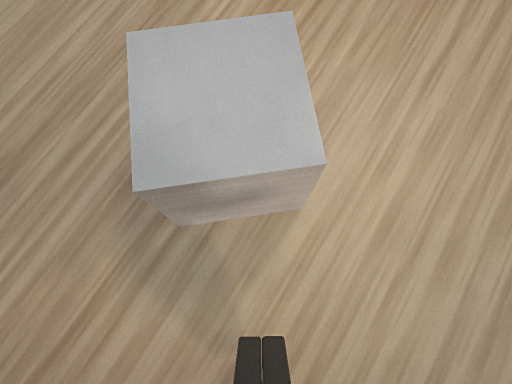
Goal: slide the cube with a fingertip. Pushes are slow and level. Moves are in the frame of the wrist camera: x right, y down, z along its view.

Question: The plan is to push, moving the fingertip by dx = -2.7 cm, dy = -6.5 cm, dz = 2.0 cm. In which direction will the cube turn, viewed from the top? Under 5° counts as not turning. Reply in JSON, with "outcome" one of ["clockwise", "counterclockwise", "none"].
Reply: {"outcome": "clockwise"}

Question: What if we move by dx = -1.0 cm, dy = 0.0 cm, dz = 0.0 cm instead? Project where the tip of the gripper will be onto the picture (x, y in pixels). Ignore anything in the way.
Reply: (229, 371)
